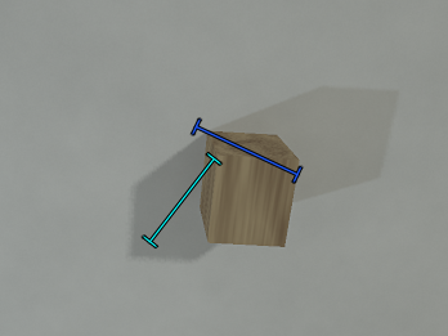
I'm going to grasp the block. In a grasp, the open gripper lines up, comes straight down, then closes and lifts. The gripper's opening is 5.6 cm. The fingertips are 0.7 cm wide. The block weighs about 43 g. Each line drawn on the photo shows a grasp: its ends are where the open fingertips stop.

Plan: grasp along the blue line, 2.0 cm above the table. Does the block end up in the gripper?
Yes
